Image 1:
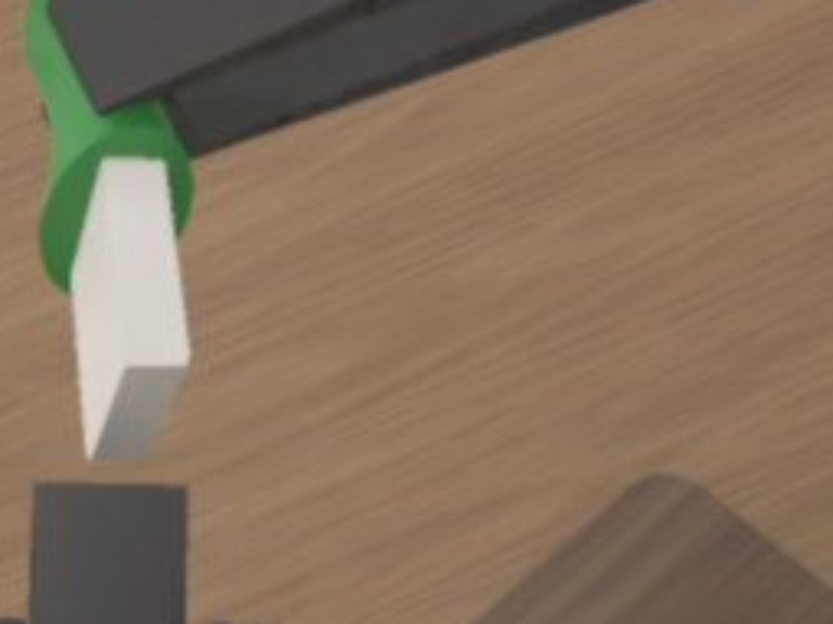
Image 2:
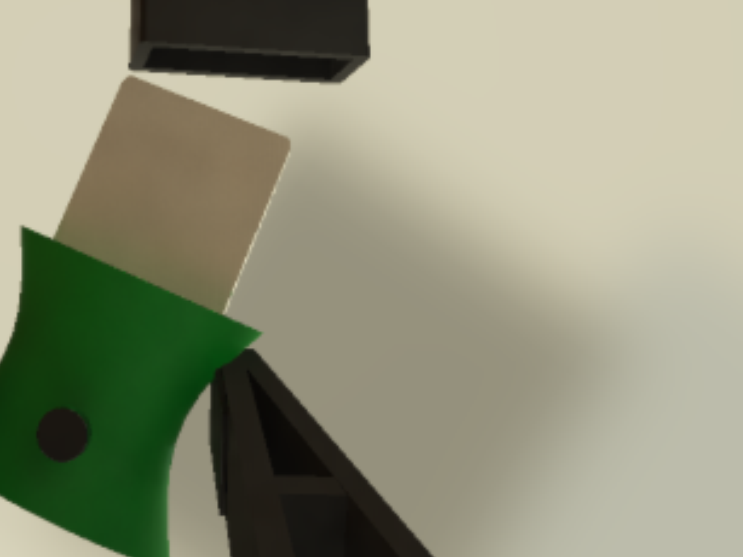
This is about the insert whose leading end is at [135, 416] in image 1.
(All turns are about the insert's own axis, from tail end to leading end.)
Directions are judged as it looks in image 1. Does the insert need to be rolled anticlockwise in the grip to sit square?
Yes

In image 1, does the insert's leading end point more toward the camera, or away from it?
Toward

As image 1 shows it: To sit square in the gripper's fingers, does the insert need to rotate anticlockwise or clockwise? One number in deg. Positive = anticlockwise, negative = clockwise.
8

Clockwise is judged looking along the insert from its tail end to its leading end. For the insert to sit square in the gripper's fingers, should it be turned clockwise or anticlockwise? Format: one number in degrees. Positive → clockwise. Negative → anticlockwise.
8

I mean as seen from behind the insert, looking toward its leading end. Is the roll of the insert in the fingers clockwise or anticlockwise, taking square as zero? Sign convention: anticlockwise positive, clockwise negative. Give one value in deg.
8
